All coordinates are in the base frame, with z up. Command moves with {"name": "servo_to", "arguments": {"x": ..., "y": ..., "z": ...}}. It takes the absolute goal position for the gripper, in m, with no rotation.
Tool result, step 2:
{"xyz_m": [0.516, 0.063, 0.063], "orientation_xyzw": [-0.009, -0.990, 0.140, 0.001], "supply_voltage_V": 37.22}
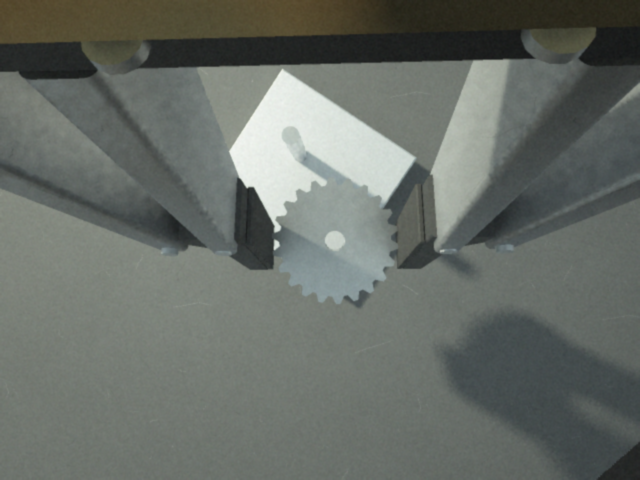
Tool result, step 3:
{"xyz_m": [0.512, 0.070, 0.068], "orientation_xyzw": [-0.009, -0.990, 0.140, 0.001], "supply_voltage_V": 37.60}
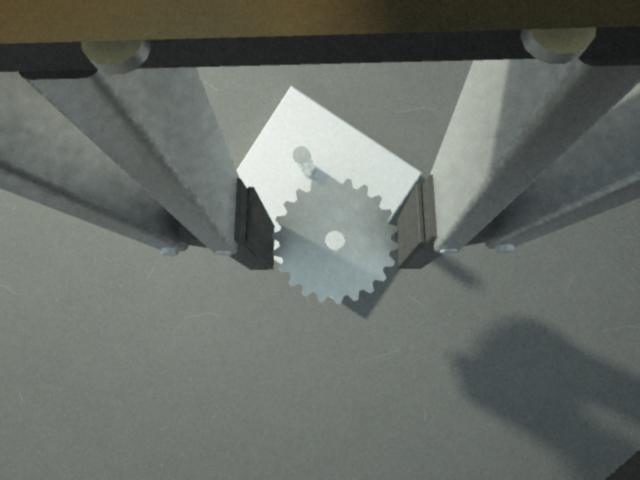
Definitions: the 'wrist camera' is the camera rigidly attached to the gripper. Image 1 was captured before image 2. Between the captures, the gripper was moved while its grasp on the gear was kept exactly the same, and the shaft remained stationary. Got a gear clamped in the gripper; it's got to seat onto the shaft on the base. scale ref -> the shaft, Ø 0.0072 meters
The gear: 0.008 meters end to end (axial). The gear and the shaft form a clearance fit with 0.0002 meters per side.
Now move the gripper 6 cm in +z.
{"name": "servo_to", "arguments": {"x": 0.512, "y": 0.070, "z": 0.128}}
